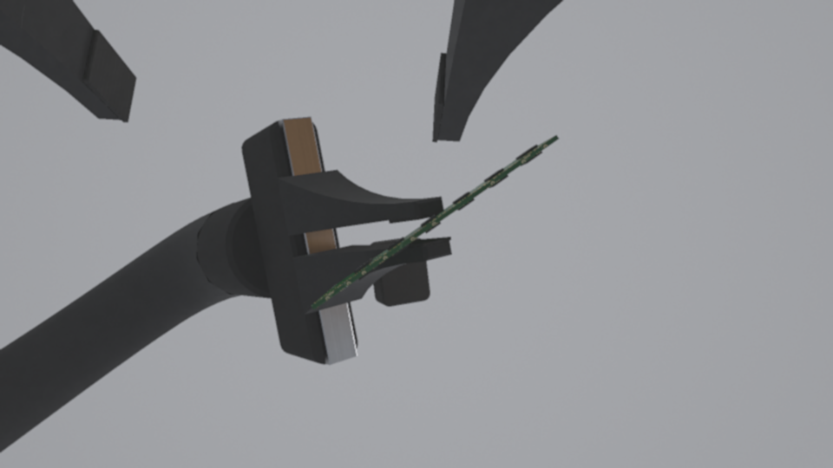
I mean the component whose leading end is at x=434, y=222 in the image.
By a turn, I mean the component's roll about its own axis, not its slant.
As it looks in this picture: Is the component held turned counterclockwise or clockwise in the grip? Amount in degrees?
24 degrees counterclockwise
